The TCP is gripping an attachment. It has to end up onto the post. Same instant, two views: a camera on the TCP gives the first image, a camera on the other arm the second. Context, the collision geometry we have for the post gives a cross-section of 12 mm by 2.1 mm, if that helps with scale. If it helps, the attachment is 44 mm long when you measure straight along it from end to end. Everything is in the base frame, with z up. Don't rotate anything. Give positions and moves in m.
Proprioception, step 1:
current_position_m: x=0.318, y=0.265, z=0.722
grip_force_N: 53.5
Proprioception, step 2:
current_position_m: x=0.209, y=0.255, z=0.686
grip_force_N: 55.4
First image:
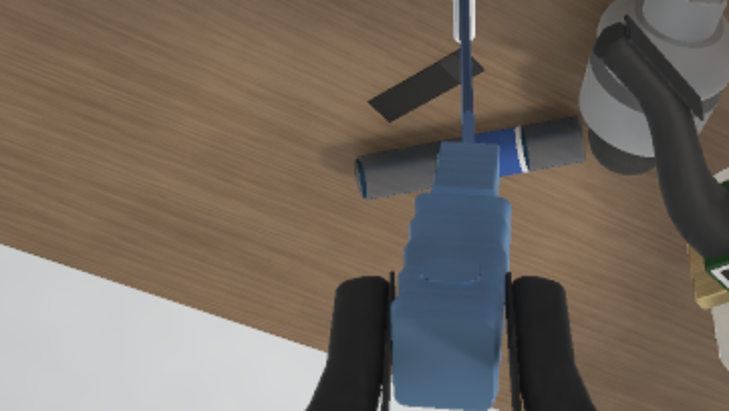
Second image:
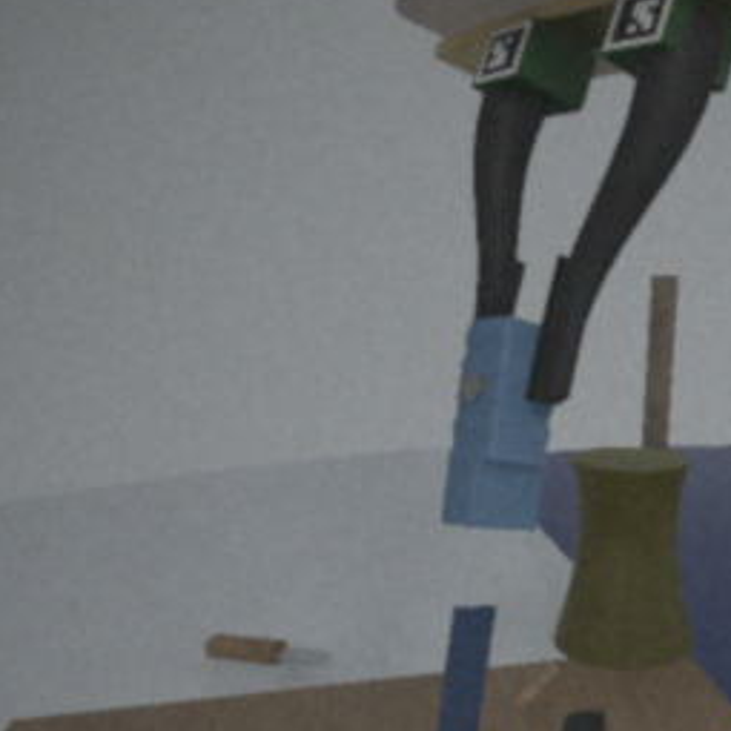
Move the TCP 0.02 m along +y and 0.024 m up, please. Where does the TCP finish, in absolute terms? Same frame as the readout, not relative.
x=0.209, y=0.275, z=0.710
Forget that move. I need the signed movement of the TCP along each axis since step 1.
x=-0.109, y=-0.010, z=-0.036
